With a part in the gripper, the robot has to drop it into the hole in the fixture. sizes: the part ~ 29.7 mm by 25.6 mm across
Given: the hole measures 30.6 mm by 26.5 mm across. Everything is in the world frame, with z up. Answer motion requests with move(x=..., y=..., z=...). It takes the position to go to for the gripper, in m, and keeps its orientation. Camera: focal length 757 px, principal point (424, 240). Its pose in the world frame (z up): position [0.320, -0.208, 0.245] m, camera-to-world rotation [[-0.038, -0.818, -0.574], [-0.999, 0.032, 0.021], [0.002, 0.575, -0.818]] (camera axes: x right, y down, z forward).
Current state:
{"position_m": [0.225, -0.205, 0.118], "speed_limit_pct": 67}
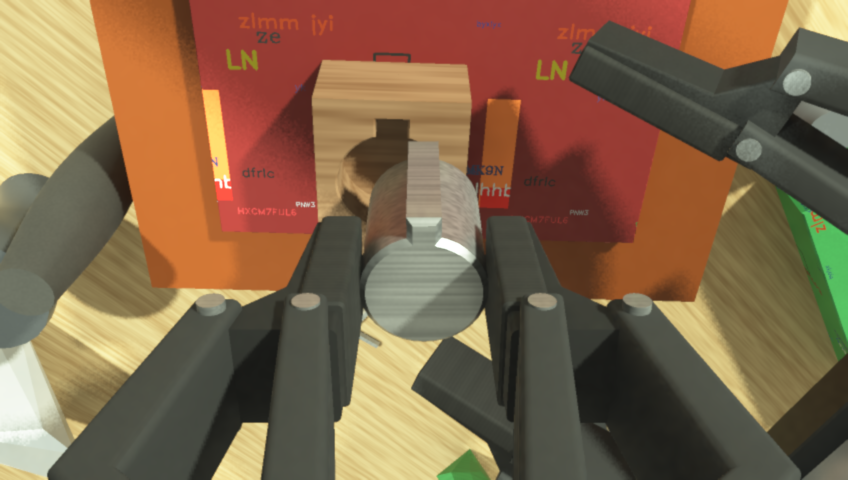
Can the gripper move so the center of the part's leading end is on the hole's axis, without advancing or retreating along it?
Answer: move(x=0.226, y=-0.197, z=0.118)
